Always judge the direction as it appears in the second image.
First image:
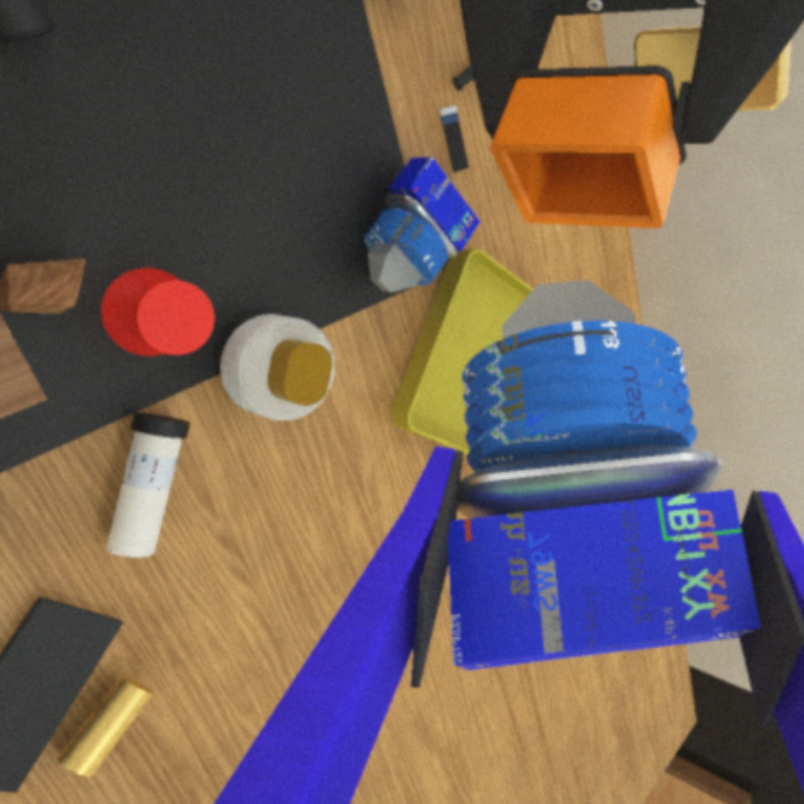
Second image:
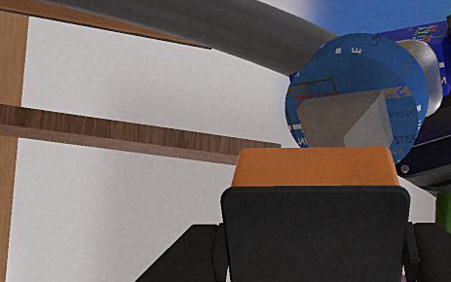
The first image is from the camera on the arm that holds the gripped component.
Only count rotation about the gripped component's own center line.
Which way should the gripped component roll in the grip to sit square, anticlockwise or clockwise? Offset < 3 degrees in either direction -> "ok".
Anticlockwise

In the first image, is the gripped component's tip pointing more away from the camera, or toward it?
Away

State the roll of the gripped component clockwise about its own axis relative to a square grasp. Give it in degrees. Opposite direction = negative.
7

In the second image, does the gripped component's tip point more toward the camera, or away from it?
Toward
